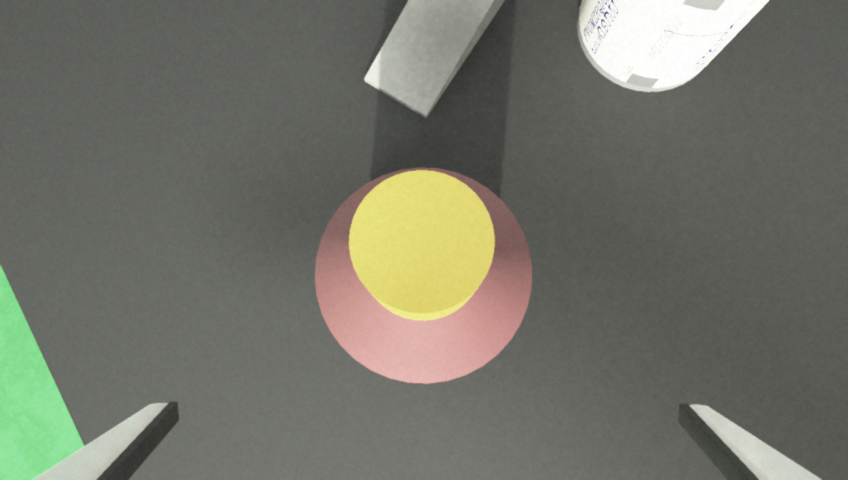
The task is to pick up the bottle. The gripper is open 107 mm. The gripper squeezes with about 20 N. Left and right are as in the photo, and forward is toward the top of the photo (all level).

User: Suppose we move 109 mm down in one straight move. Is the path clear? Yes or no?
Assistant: Yes

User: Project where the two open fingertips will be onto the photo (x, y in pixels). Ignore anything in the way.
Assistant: (287, 386) and (568, 386)

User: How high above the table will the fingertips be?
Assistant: 32 mm

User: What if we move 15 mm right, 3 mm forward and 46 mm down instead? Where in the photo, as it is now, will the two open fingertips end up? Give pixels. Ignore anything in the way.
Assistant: (293, 385) and (666, 387)

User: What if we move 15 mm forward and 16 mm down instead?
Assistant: (208, 339) and (647, 341)
